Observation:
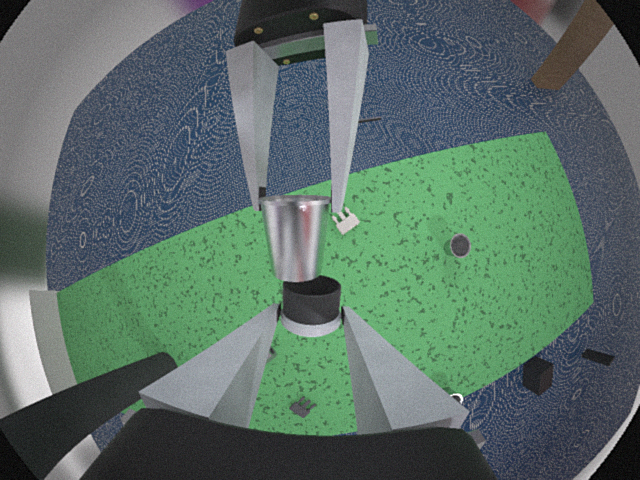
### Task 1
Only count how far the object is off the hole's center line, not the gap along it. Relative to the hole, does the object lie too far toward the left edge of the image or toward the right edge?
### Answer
It lies too far toward the left edge.

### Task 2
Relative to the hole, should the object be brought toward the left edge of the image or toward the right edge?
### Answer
It should be brought toward the right edge.

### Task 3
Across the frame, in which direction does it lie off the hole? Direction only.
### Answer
left

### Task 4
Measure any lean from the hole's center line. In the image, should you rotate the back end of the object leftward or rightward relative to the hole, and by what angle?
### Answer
Rightward, 2°

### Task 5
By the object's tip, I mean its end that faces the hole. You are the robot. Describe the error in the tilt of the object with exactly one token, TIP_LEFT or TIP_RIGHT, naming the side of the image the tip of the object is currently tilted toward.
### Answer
TIP_RIGHT

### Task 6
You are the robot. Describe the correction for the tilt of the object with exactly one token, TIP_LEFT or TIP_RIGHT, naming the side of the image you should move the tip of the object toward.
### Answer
TIP_LEFT

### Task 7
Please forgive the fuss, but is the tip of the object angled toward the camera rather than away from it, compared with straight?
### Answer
No

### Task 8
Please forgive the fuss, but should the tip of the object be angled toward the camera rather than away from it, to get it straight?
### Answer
Yes
